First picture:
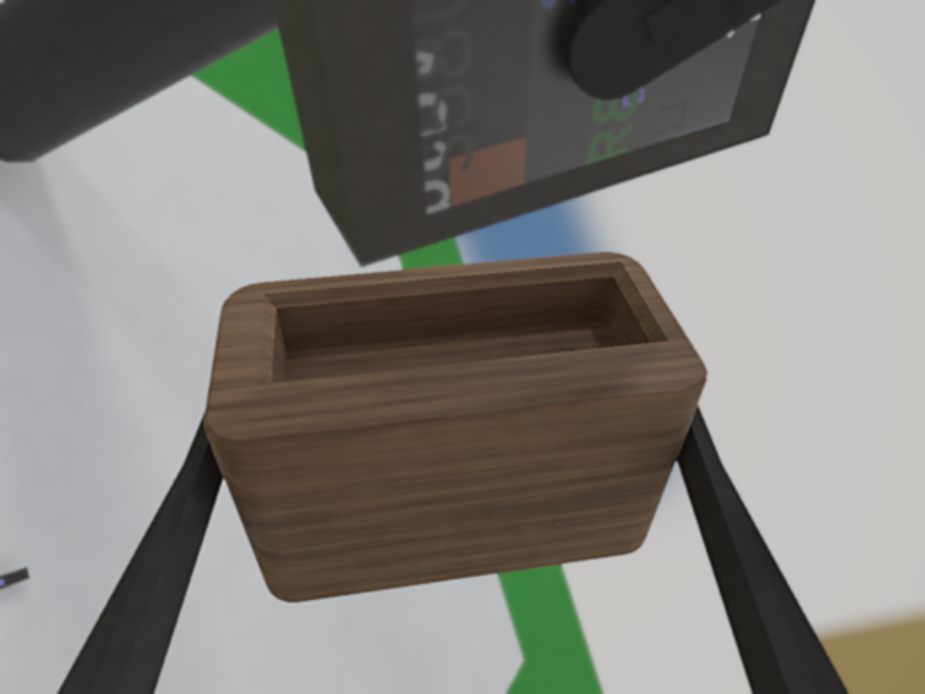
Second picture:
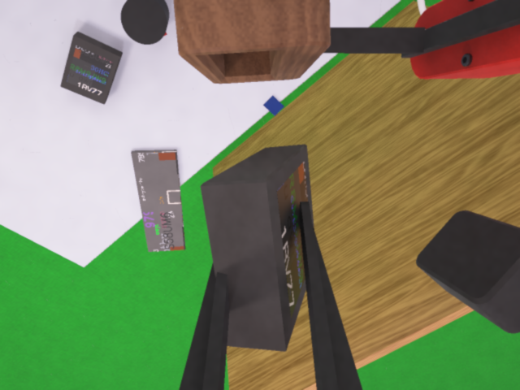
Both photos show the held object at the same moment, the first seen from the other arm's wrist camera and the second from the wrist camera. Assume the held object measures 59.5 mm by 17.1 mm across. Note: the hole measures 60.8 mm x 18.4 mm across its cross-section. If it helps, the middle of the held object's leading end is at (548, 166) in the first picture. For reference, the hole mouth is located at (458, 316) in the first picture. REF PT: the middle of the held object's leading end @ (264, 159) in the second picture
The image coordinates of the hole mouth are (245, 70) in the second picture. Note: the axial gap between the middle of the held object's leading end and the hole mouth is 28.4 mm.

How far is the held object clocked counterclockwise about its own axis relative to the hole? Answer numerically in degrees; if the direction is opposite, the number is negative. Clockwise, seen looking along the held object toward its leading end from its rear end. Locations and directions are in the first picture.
16.6

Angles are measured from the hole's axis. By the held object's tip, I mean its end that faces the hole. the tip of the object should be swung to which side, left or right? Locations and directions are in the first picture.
left

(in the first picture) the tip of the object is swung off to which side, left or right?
right

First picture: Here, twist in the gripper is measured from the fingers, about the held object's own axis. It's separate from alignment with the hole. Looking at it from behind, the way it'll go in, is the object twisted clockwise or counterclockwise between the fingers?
counterclockwise

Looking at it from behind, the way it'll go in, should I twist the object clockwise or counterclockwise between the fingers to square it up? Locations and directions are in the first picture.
clockwise

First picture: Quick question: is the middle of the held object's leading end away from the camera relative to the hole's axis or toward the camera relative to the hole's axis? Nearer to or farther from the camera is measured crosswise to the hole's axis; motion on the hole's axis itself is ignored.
toward

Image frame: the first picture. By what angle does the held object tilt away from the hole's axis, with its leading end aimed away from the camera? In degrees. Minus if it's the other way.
4.4

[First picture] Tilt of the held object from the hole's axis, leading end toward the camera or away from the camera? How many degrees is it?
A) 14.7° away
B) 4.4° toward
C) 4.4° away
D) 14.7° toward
C
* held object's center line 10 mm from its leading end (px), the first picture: (554, 93)
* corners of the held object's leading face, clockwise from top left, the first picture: (321, 196), (685, 92), (761, 138), (364, 266)
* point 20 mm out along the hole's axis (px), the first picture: (459, 210)
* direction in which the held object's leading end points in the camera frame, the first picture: [0.03, 0.67, 0.74]
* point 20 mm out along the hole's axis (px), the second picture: (248, 132)
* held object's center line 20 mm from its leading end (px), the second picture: (271, 219)
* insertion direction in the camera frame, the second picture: [-0.06, -0.98, -0.21]
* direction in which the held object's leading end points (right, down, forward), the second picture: [-0.12, -0.96, -0.26]
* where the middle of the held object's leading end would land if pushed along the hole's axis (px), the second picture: (259, 64)
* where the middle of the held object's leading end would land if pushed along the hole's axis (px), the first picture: (530, 328)
